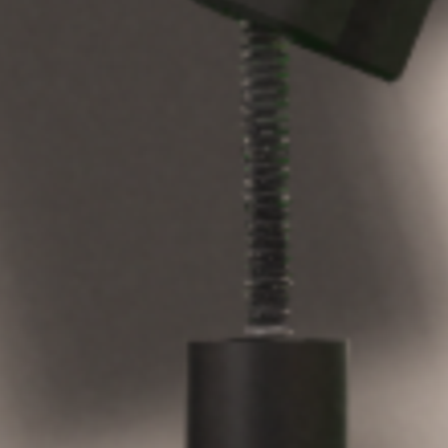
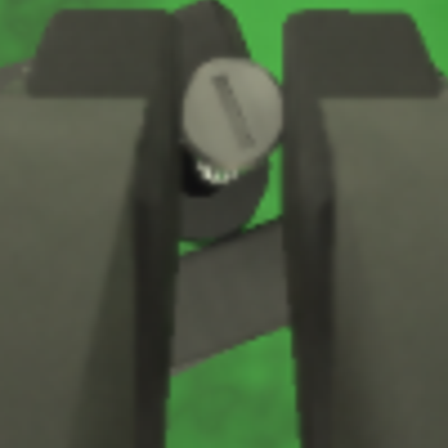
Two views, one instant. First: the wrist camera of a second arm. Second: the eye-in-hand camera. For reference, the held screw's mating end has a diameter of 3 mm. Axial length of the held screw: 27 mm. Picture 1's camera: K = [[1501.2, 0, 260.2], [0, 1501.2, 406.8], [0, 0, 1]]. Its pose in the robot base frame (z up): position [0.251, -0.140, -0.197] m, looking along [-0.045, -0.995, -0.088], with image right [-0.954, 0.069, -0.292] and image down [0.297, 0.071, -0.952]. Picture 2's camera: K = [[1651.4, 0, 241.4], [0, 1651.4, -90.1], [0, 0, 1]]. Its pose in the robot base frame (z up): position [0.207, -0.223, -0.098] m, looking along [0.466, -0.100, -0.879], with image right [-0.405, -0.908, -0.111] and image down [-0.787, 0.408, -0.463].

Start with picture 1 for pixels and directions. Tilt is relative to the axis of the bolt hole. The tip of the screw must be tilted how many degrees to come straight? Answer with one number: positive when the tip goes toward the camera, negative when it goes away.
-2°
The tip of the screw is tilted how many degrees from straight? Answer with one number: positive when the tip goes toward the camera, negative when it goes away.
+2°
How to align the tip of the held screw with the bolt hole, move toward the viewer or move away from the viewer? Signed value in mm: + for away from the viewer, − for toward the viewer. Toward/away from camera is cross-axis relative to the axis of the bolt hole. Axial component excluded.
-1
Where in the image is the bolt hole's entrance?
(266, 339)
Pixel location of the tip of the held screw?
(269, 335)
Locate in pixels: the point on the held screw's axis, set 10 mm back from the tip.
(266, 160)
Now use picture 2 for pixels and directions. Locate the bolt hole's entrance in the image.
(199, 166)
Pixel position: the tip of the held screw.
(220, 160)
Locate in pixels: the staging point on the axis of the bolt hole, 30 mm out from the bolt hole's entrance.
(190, 126)
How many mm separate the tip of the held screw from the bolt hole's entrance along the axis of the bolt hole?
0 mm
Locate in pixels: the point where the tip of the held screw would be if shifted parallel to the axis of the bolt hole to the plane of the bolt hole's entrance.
(220, 160)
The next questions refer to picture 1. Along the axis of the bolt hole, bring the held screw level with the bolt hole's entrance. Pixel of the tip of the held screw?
(269, 338)
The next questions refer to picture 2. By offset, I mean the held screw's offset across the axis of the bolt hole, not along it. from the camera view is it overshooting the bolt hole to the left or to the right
to the right
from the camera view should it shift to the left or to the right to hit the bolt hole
to the left
